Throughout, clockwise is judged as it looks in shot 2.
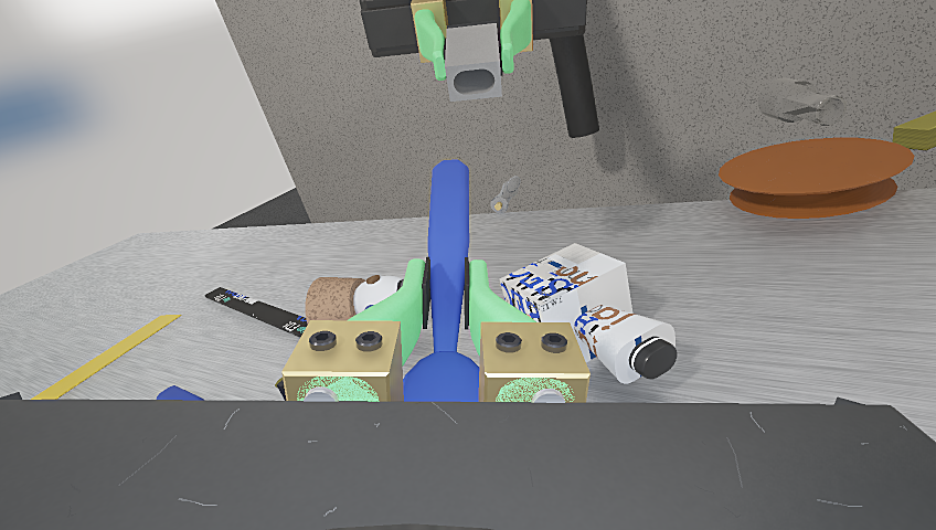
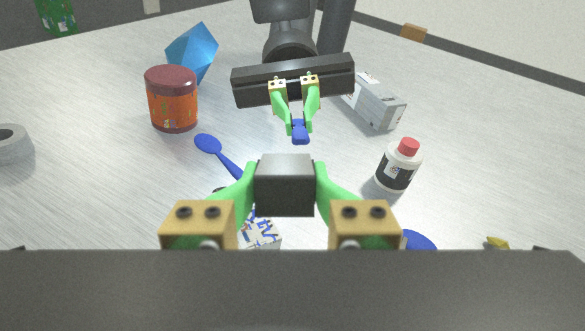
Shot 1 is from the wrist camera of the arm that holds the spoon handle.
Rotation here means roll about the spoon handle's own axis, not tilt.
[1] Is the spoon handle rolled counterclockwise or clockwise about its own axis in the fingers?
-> clockwise
